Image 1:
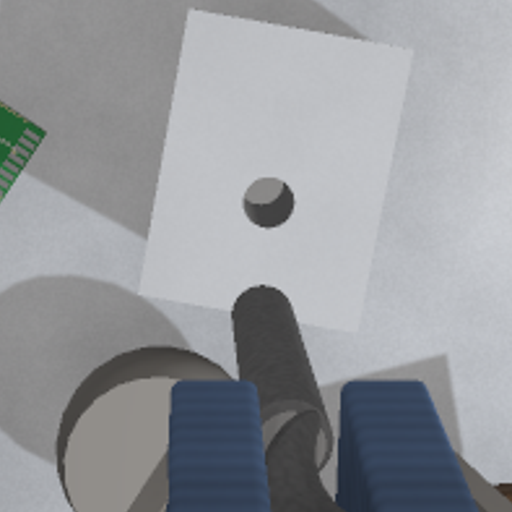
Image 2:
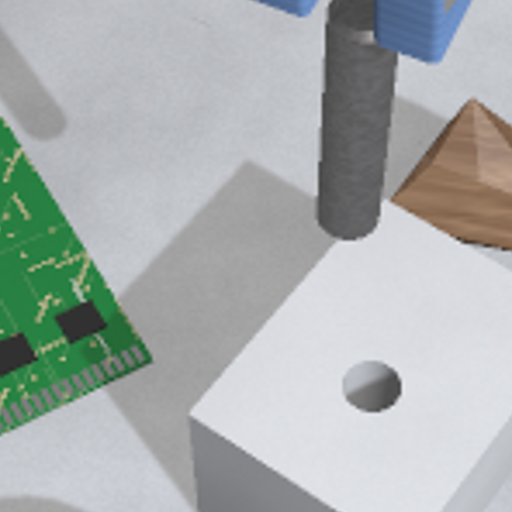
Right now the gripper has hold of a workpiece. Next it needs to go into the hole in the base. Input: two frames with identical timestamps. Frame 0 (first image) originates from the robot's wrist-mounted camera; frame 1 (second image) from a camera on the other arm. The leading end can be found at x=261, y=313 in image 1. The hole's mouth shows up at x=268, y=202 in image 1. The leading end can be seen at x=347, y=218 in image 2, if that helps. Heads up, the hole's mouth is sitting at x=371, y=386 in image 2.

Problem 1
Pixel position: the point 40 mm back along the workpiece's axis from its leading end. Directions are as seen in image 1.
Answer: x=296, y=470
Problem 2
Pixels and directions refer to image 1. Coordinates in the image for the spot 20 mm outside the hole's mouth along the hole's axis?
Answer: x=278, y=229
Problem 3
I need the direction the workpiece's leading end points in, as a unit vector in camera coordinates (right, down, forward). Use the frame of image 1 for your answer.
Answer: [0.00, -0.09, 1.00]
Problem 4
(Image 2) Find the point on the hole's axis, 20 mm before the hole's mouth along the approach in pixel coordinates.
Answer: x=381, y=316
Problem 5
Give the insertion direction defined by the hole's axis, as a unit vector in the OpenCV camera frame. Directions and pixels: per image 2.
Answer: [-0.01, 0.48, 0.87]
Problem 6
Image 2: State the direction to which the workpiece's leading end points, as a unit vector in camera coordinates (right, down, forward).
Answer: [-0.01, 0.48, 0.87]
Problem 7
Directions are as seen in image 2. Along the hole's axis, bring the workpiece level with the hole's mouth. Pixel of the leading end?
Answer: x=332, y=398
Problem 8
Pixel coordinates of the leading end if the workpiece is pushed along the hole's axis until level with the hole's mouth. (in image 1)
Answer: x=243, y=228
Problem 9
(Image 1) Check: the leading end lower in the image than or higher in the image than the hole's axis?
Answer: Lower
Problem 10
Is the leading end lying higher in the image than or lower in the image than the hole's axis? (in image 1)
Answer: Lower
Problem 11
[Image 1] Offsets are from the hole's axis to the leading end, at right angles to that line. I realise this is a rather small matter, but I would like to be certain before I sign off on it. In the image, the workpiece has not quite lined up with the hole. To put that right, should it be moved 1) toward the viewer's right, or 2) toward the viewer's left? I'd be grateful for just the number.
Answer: 1
